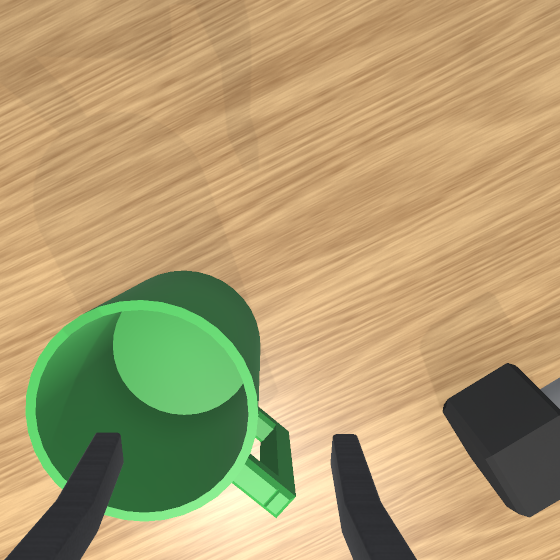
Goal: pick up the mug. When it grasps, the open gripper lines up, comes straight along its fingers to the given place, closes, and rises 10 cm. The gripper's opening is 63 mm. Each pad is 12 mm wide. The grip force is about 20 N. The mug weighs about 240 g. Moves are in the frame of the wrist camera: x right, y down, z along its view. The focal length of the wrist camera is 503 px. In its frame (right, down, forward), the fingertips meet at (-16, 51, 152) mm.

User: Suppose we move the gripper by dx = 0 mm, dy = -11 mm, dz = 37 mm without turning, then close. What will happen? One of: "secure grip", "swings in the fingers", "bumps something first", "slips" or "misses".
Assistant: secure grip

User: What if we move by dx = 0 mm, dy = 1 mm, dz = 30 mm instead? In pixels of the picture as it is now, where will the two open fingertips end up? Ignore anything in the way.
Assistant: (148, 422) and (323, 424)

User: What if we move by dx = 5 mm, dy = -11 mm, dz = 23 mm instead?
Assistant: (158, 393) and (339, 395)

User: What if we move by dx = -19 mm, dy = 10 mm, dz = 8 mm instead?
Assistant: (70, 472) and (270, 473)

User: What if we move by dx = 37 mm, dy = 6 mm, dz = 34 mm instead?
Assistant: (250, 434) and (420, 436)
